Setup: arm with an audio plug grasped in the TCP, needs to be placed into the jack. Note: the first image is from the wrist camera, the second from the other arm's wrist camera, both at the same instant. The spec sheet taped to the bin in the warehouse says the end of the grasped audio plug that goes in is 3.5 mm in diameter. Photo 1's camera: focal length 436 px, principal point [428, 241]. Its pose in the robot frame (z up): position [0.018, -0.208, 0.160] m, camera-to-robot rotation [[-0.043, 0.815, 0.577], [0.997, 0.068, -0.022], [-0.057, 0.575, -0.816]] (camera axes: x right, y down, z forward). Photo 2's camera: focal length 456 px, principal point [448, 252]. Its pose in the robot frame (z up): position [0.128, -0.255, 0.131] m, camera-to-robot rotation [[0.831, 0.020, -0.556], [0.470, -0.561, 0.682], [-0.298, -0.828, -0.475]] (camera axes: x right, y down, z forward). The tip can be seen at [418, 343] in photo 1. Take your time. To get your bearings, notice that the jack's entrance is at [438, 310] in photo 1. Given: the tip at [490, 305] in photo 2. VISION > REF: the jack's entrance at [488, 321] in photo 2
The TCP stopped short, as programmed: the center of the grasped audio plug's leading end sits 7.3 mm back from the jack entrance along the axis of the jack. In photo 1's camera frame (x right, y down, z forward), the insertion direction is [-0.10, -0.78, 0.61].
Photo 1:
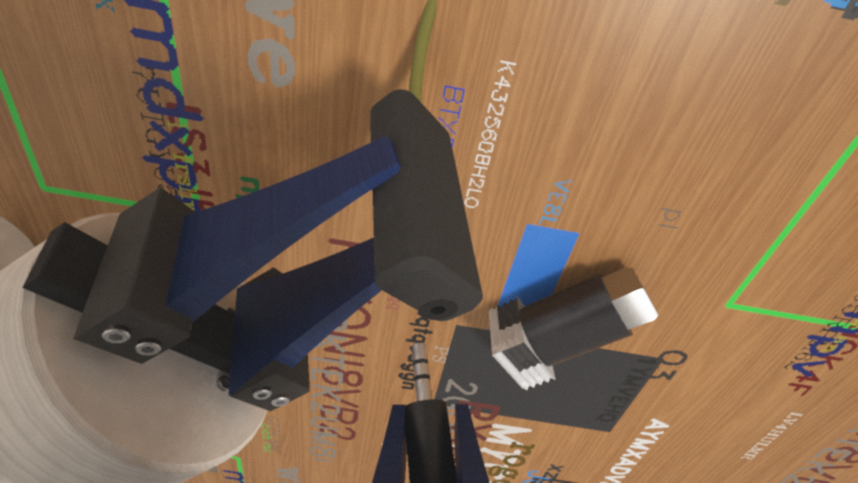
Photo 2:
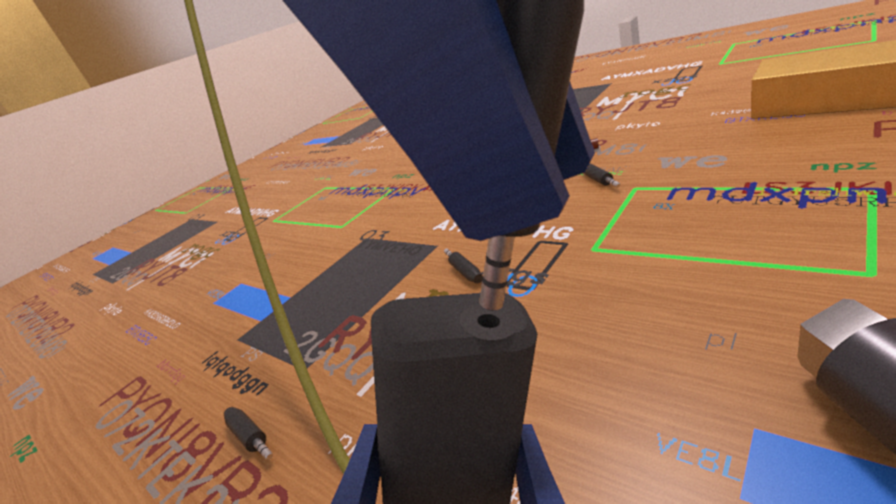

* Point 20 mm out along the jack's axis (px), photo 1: [449, 393]
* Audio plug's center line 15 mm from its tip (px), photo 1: [425, 410]
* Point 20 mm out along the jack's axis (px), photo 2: [498, 210]
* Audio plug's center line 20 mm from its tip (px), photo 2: [511, 177]
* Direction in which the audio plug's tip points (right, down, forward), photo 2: [-0.08, 0.86, 0.50]
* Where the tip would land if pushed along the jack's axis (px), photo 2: [487, 343]
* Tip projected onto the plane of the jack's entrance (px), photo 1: [415, 316]
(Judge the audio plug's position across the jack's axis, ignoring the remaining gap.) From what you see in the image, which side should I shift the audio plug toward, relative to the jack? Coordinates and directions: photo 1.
The right
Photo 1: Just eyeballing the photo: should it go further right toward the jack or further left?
It should go further right.
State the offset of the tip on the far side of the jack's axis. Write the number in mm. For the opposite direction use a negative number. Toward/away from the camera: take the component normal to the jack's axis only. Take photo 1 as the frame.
1.7
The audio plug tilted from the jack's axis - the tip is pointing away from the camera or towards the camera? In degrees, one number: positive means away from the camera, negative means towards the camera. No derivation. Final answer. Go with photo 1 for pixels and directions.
-3
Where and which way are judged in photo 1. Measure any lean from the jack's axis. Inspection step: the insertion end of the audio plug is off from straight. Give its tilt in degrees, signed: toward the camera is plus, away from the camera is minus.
3°
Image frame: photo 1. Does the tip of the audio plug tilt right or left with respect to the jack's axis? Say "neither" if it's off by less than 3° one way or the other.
neither
